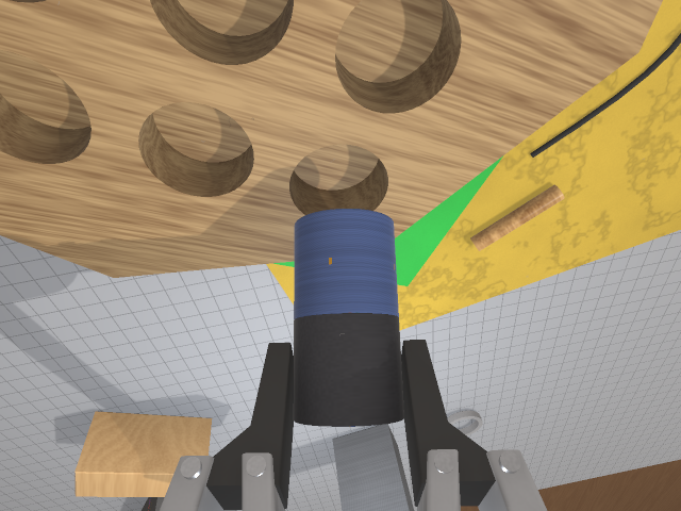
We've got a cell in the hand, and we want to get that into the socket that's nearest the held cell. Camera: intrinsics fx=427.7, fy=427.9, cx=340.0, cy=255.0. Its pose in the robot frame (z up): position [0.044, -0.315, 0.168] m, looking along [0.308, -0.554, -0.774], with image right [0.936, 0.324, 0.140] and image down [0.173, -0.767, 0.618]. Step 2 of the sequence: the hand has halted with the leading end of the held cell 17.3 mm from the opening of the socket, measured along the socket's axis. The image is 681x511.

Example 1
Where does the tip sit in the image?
(344,225)

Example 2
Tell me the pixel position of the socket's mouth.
(339,187)

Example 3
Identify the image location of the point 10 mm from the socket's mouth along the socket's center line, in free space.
(341,205)

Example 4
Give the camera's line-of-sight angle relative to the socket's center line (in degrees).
39

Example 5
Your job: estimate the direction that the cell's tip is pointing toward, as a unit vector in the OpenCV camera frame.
[-0.02, -0.97, 0.25]

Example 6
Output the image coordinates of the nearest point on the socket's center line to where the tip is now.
(343,220)

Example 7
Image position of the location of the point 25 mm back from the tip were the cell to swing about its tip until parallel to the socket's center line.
(351,283)

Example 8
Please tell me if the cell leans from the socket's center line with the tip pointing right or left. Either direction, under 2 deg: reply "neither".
Right

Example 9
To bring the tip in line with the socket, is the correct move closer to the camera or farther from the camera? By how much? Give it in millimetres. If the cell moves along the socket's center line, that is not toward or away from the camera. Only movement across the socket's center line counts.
2 mm closer

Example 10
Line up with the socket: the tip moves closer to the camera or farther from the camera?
Closer

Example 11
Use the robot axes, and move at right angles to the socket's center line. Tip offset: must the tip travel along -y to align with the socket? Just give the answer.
No

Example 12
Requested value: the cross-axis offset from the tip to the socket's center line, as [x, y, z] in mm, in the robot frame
[-0.9, 1.9, 0.3]

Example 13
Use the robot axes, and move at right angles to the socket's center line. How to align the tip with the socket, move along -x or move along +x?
-x

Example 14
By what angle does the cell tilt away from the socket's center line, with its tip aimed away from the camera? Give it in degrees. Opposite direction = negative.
-28

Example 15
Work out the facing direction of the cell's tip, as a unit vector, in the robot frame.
[-0.11, 0.60, -0.79]

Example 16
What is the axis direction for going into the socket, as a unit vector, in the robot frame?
[0.00, 0.16, -0.99]
